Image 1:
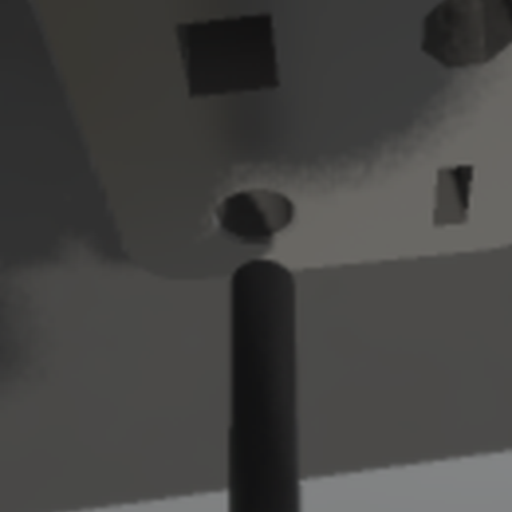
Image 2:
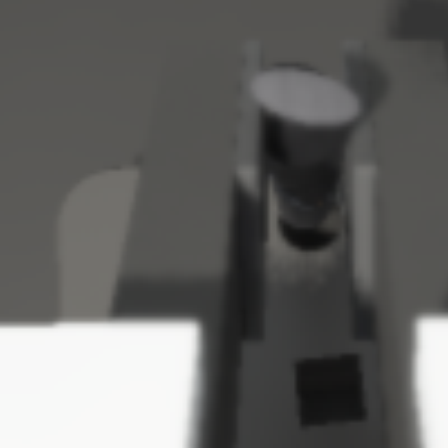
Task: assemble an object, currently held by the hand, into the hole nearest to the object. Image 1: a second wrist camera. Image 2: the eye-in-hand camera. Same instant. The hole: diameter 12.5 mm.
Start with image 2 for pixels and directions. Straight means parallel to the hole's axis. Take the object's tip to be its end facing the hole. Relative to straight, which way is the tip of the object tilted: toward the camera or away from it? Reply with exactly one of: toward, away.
away
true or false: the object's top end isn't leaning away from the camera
true
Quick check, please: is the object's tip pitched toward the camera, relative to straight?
No
